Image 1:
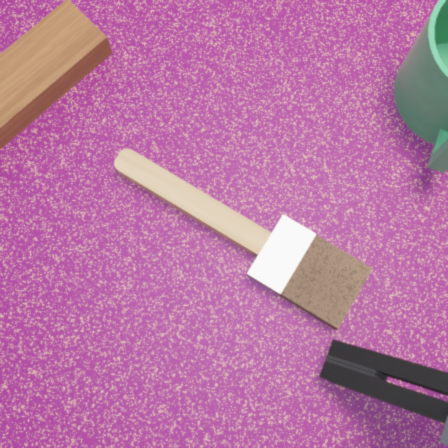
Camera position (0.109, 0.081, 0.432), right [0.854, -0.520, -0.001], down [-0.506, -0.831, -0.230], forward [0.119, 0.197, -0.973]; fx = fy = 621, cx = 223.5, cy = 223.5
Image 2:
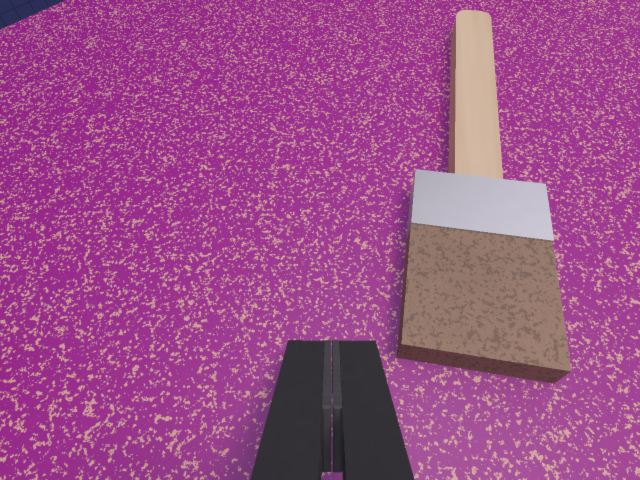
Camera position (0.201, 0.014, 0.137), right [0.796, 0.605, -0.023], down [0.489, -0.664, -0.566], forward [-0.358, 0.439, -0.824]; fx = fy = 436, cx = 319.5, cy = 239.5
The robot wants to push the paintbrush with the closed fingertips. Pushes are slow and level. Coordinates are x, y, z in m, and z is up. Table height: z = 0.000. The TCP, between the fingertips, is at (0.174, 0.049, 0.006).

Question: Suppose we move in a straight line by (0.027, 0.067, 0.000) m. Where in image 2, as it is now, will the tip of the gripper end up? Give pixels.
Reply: (509, 258)

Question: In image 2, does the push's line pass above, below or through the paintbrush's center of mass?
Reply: Below it

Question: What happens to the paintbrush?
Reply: It slides, and turns counterclockwise by about 25° (seen from above).

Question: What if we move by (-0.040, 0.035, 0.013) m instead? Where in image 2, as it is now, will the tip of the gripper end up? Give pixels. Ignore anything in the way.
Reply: (298, 203)

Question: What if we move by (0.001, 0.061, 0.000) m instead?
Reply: (433, 233)
